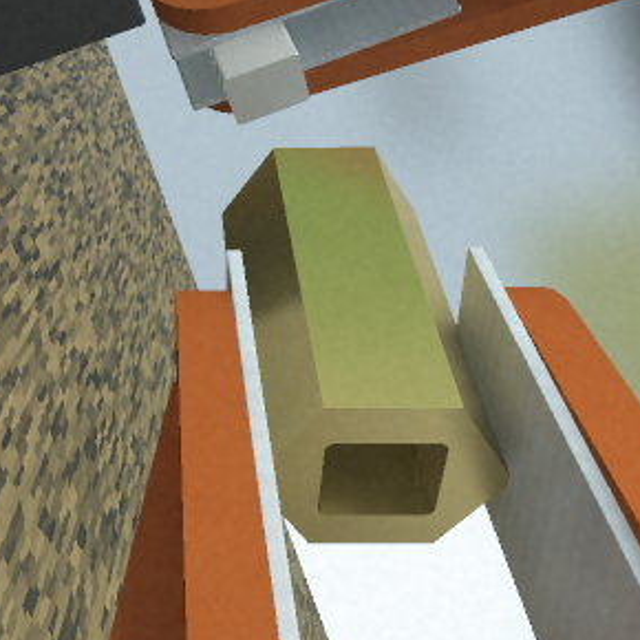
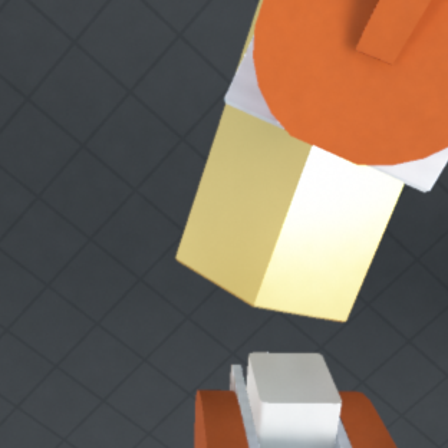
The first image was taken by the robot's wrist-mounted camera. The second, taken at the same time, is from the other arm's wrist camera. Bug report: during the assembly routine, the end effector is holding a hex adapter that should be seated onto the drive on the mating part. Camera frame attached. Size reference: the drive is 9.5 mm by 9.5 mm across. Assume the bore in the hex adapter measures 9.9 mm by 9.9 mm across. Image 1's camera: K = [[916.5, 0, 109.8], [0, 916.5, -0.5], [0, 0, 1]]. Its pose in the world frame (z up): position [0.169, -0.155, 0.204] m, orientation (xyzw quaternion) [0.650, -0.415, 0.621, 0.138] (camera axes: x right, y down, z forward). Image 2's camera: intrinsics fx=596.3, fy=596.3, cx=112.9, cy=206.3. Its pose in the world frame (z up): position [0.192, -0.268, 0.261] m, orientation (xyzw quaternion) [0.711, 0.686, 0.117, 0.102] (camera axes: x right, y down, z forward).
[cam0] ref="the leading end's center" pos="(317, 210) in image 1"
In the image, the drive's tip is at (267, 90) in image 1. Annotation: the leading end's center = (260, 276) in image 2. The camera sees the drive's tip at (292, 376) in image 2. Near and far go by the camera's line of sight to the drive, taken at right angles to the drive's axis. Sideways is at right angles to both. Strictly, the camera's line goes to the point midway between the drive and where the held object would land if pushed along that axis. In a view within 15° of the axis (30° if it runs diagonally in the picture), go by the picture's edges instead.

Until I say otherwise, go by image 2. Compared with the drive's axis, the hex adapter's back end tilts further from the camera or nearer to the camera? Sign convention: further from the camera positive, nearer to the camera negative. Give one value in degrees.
13

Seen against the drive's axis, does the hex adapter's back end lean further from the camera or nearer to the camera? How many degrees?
13° further

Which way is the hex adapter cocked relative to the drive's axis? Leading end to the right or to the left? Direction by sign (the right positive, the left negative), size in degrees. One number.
-14

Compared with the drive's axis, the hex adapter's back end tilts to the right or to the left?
right

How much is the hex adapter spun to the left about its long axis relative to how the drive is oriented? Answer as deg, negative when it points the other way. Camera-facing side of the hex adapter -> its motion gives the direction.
16

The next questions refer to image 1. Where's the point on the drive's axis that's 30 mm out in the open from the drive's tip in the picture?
(368, 320)

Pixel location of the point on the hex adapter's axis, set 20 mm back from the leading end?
(352, 359)

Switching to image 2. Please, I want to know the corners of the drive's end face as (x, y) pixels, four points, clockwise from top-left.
(248, 352), (321, 353), (343, 403), (260, 403)

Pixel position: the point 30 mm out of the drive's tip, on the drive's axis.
(318, 145)

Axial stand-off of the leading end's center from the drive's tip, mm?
14.3 mm

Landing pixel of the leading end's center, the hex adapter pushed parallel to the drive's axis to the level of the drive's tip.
(252, 376)

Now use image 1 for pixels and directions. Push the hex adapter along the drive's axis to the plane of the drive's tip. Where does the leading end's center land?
(274, 113)

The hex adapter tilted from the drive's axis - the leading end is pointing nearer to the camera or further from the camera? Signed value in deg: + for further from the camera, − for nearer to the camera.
18

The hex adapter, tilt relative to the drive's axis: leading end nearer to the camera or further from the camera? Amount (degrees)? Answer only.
18° further
